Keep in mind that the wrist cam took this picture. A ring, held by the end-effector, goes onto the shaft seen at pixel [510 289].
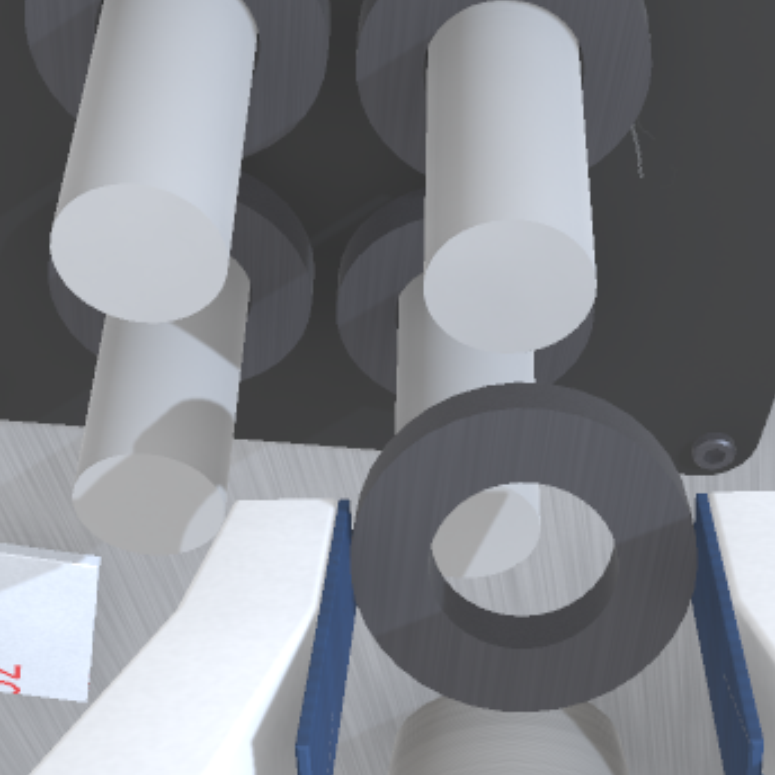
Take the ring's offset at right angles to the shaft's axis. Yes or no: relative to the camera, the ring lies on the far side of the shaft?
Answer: Yes
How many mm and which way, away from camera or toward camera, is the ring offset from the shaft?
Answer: 13 mm away from the camera.
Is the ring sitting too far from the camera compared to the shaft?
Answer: Yes
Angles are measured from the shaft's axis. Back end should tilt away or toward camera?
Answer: away
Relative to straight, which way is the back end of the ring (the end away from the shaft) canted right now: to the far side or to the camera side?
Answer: Camera side
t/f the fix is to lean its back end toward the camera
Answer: false
